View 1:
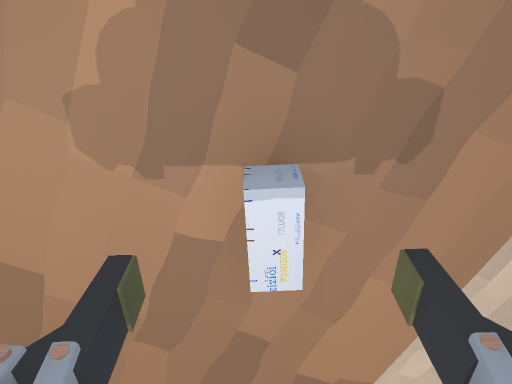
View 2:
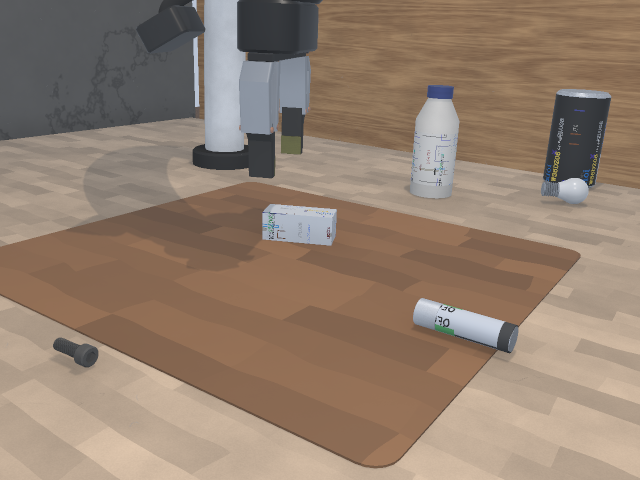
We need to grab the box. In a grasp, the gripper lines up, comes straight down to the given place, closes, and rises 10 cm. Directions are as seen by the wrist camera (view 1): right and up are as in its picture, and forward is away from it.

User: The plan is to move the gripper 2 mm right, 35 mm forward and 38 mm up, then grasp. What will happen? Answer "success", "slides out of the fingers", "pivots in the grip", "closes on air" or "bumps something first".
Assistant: success
